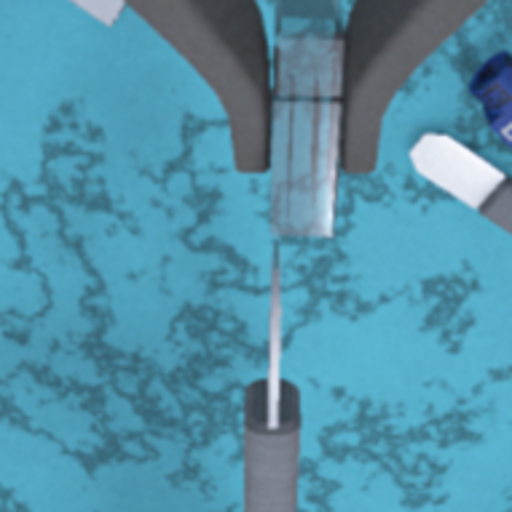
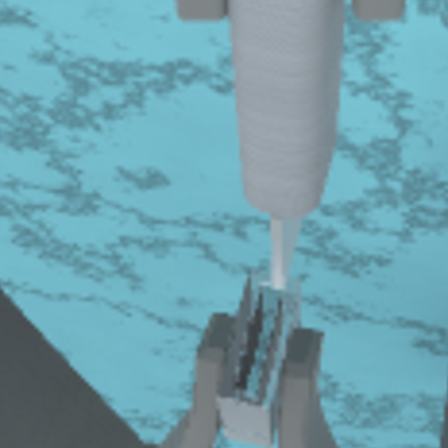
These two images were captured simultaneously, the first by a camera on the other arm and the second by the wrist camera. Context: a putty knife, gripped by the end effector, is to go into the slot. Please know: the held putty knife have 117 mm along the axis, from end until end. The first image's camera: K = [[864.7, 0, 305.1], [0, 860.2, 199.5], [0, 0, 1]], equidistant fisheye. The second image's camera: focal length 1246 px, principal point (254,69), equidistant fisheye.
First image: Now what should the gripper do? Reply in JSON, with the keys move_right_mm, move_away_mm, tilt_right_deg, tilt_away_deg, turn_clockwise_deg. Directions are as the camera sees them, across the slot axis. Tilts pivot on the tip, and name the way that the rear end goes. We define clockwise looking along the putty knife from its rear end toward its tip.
{"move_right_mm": 4.4, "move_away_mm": -12.2, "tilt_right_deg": 0, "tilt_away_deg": 0, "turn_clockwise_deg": -1}
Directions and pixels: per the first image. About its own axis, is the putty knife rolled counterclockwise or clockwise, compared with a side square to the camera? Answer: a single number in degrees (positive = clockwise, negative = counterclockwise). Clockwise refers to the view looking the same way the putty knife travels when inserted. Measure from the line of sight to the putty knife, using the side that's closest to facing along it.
1
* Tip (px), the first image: (276,254)
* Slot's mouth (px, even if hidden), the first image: (300,199)
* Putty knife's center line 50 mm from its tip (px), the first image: (271,425)
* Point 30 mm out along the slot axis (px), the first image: (294,325)
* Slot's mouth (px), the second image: (259,336)
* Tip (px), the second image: (290,254)
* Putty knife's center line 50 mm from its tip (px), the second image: (290,143)
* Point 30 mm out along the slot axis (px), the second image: (255,288)
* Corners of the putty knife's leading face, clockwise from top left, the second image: (294,229), (299,230), (286,280), (281,279)
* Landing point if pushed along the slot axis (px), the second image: (290,288)
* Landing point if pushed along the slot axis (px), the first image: (279,172)
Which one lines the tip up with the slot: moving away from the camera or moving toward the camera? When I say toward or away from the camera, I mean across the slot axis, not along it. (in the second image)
Toward
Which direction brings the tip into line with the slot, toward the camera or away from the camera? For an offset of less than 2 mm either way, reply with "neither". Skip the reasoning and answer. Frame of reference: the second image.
Toward
